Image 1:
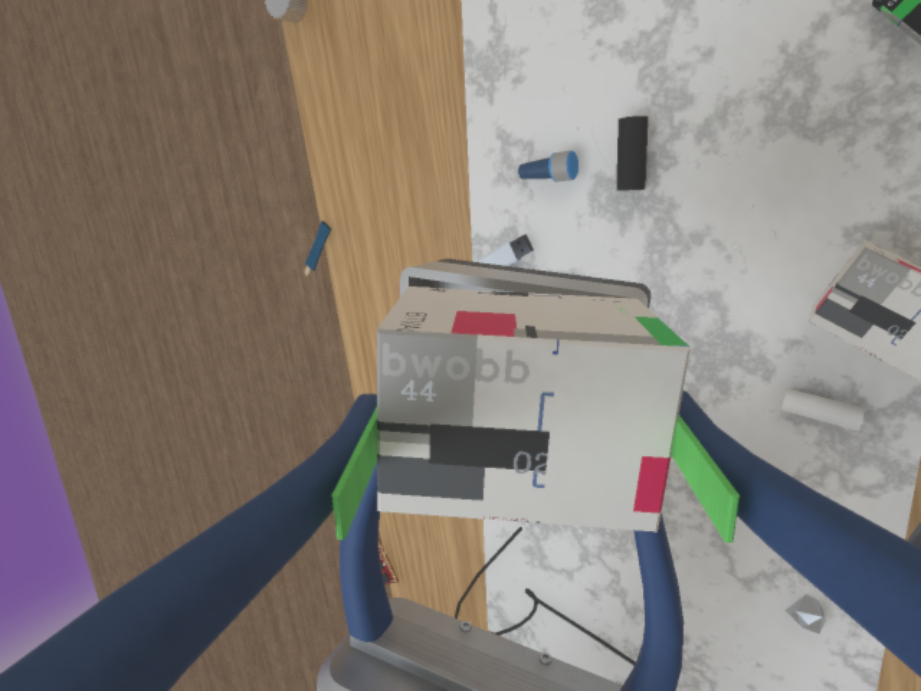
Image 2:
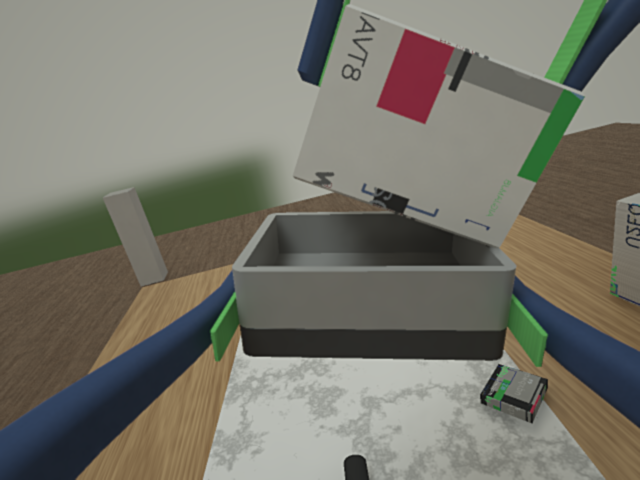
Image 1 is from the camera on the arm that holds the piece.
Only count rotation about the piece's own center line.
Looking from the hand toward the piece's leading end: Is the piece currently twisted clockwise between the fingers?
yes

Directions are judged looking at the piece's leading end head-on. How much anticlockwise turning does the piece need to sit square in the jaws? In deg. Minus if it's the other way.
-5

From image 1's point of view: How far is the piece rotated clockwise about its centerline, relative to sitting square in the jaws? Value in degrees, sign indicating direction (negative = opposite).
5

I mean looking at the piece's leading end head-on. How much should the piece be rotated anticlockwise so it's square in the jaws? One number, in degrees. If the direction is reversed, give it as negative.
-5
